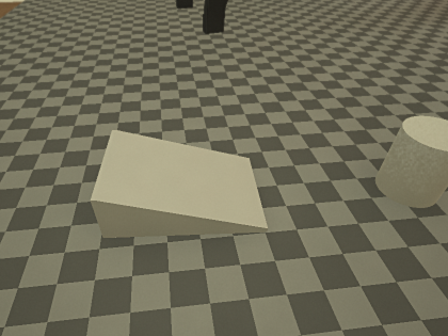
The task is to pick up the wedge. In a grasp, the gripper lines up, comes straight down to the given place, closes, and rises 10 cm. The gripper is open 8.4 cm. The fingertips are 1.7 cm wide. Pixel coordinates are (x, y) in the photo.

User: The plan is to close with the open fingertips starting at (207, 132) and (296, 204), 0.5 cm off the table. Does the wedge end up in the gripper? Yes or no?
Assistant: No
